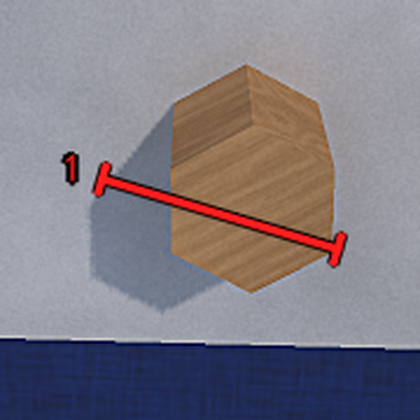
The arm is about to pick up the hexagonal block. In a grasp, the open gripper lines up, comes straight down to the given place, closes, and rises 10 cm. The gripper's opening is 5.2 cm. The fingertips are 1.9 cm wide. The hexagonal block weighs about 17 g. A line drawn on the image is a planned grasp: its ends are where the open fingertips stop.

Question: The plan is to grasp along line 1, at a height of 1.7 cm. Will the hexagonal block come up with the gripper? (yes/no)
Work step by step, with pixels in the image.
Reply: Open fingertips: [102, 179] and [337, 249]
Way in: clear.
The fingers overlap it by 1.5 cm from their tips.
Width at the pads: 3.4 cm
Once gripped, the pads press on it about 10° from head-on.
Weight: about 17 g
Center of mass: [248, 174], 1.0 cm horizontally from the middle of where it's gripped
The pads can hold that.
Answer: yes
